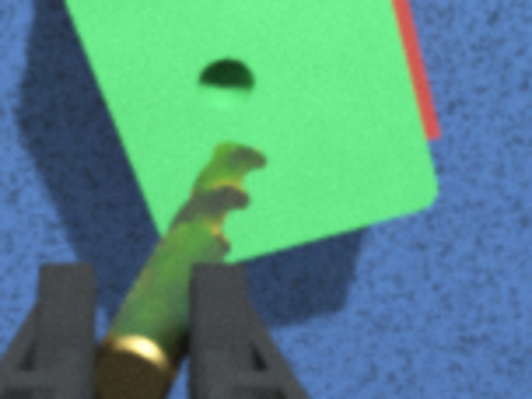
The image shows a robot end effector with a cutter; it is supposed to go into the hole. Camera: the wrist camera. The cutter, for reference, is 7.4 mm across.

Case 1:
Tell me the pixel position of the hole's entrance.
(226, 83)
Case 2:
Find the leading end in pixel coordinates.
(240, 156)
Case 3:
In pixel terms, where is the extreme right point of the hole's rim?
(254, 79)
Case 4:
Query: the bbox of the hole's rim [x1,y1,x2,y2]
[197, 58, 254, 108]
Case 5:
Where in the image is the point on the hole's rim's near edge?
(222, 58)
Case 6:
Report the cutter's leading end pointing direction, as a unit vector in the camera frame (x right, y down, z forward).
[0.19, -0.35, 0.92]
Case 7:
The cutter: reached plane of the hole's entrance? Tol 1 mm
No
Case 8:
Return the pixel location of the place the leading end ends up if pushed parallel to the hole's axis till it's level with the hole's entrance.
(230, 84)
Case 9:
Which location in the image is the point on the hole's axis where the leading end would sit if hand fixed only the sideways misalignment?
(235, 155)
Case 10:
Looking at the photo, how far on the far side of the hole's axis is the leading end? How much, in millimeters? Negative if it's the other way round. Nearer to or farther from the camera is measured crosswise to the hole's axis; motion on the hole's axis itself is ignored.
+0.2
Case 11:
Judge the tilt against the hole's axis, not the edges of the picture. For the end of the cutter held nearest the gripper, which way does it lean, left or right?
left
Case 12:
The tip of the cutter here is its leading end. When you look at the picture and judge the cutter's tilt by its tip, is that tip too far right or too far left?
The tip is too far right.
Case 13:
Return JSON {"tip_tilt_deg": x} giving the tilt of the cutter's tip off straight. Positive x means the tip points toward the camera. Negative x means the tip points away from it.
{"tip_tilt_deg": -21}
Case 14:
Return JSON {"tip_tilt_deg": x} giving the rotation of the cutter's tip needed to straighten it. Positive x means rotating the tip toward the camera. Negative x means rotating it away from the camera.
{"tip_tilt_deg": 21}
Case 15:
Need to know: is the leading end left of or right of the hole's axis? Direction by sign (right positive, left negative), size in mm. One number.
+0.6
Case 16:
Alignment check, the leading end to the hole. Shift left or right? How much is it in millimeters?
Left, 0.6 mm
